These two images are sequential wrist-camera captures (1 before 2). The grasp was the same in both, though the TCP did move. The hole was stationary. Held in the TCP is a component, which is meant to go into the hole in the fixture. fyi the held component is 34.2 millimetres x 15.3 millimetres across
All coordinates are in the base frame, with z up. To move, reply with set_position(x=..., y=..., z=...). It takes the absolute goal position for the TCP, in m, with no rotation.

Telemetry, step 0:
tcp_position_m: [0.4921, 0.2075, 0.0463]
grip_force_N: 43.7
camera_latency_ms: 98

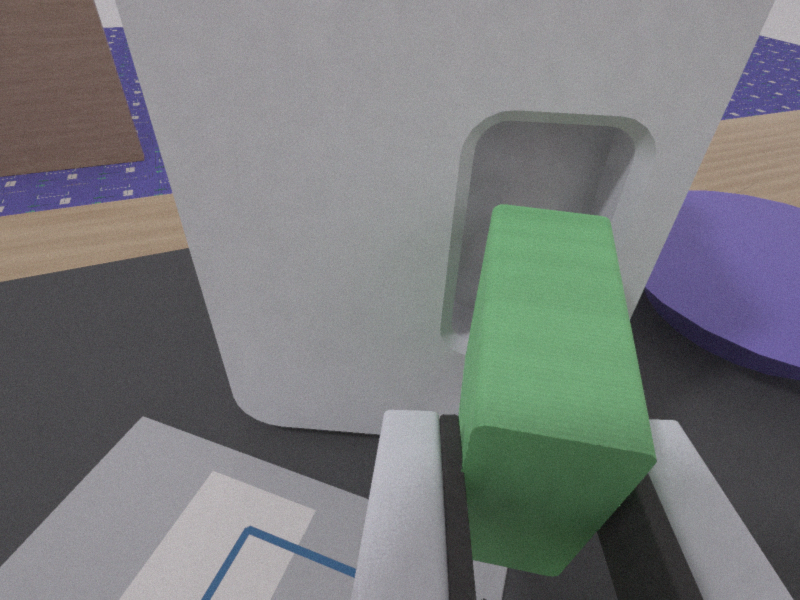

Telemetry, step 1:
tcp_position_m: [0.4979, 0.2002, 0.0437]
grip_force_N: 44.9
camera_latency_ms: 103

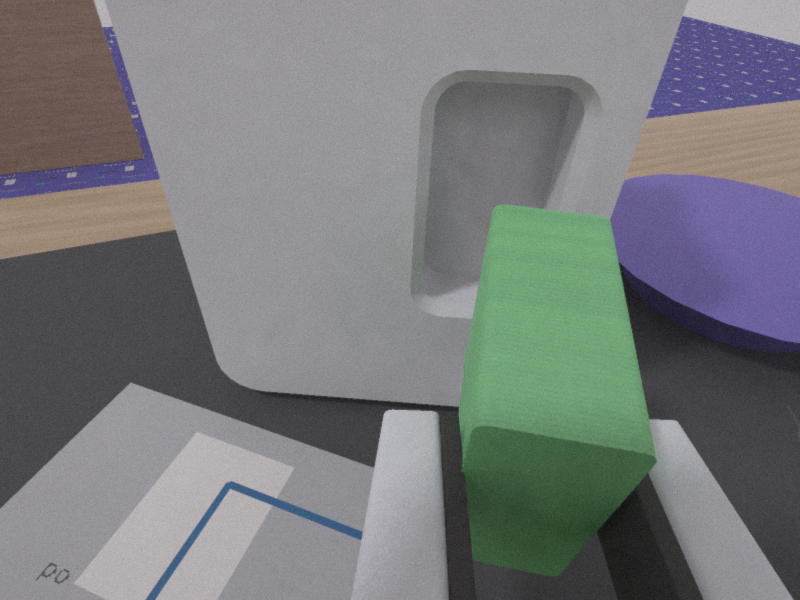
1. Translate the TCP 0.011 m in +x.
set_position(x=0.5089, y=0.2002, z=0.0437)

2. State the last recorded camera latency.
103 ms

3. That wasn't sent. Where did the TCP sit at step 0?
[0.4921, 0.2075, 0.0463]
